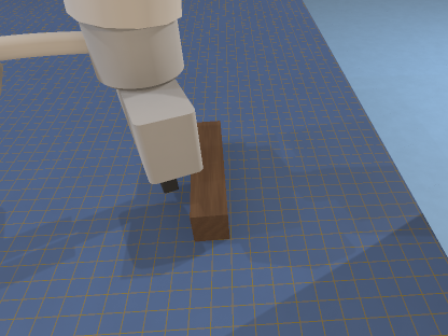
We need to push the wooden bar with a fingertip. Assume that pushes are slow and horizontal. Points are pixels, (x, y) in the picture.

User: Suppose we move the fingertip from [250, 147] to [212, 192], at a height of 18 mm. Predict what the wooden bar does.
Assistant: It slides, and turns clockwise by about 10° (seen from above).
